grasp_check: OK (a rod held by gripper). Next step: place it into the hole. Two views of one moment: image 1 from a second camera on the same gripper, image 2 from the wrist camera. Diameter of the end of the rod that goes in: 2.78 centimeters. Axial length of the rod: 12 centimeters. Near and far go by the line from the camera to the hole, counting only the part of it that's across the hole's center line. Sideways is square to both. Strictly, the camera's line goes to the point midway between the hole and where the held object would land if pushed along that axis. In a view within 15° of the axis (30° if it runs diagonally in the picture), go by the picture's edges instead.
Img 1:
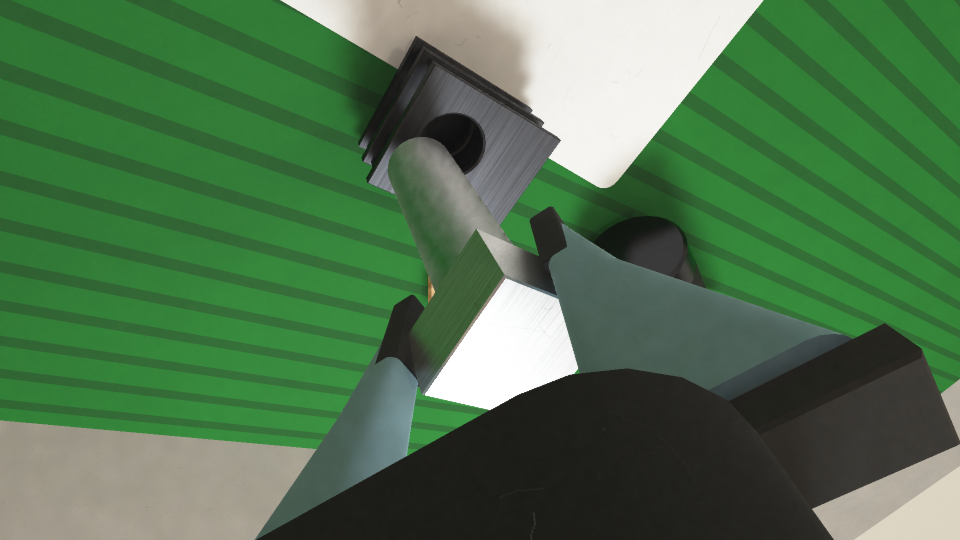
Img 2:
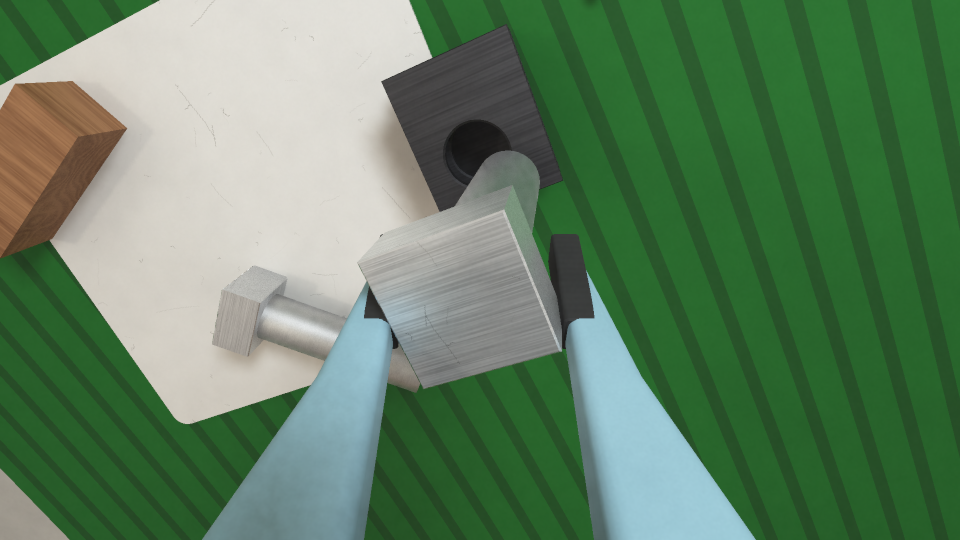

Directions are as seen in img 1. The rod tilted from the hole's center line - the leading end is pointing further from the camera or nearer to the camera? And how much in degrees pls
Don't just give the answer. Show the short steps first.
If it were straight, the rod would be seen about 28° from end-on
It's seen about 26° from end-on
Its back end leans 28 - 26 = 2° nearer to the camera, so its leading end points further from the camera
So: Further, 2°
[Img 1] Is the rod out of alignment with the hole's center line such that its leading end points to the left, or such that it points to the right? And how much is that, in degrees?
Left, 3°
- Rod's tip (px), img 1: (420, 168)
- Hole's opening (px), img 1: (451, 147)
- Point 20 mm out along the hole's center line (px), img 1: (462, 166)
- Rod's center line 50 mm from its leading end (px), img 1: (450, 224)
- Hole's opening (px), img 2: (477, 155)
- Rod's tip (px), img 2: (508, 182)
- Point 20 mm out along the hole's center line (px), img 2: (473, 163)
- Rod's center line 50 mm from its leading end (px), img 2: (494, 217)
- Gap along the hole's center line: 15.7 mm
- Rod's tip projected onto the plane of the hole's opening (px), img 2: (509, 175)
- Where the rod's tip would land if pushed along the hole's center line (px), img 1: (414, 152)
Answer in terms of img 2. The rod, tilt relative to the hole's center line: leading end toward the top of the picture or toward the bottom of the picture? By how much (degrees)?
Up, 2°
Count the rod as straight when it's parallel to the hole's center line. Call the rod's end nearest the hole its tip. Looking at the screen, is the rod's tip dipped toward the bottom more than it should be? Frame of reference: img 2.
No
